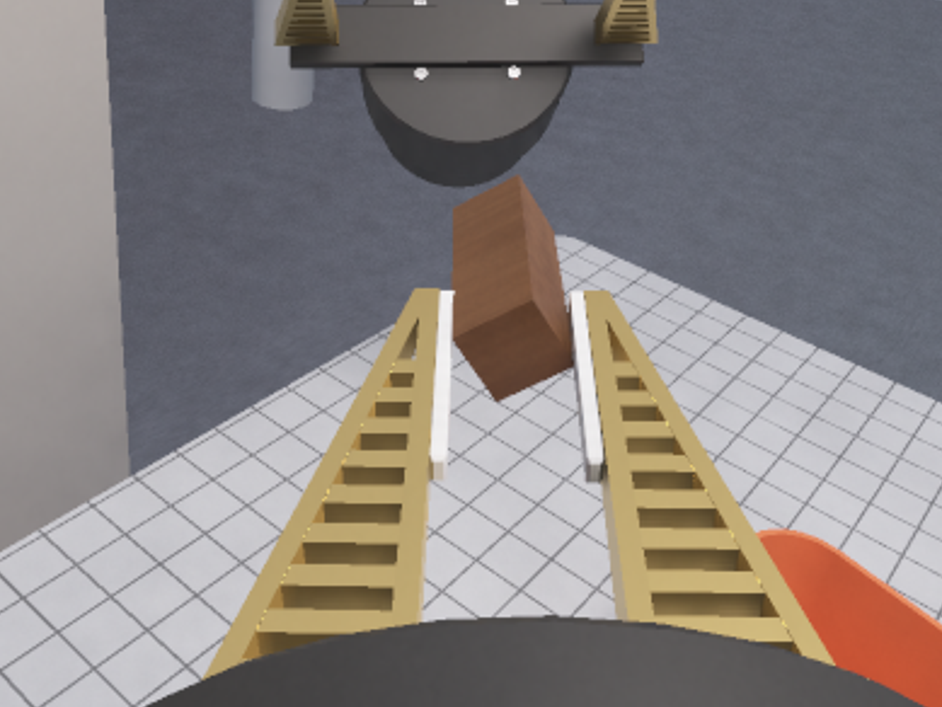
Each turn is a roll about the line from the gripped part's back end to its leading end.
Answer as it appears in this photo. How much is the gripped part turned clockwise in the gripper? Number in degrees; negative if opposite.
-30
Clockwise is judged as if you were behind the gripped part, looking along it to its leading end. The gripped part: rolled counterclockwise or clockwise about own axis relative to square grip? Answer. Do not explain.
Counterclockwise
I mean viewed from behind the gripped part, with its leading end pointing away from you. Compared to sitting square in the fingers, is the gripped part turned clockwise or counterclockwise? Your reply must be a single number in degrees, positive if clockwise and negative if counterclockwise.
-30
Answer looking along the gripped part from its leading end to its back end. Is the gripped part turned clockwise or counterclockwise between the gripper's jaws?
Clockwise
